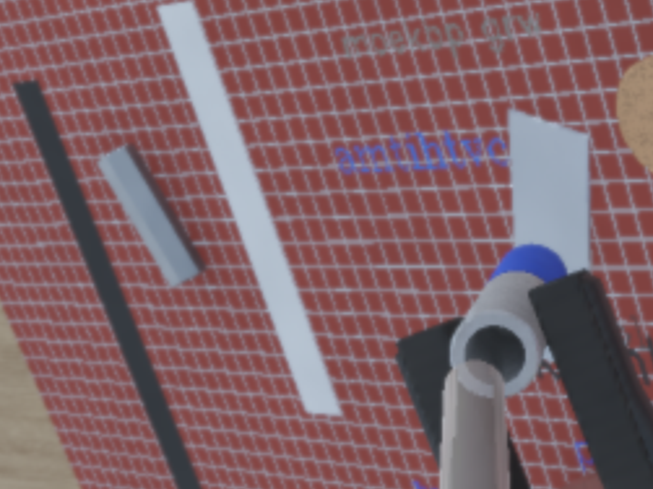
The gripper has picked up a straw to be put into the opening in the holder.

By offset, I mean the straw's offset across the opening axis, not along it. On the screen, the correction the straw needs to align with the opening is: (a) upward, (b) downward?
(a) upward
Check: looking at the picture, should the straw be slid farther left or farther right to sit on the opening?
Farther right
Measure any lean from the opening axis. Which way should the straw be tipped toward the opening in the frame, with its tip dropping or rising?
dropping
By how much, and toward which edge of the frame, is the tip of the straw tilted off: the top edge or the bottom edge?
5.9° toward the top edge
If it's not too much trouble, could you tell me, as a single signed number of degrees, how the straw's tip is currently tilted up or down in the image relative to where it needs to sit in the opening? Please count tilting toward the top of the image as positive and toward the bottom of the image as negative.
+5.9°
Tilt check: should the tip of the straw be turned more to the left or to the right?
right
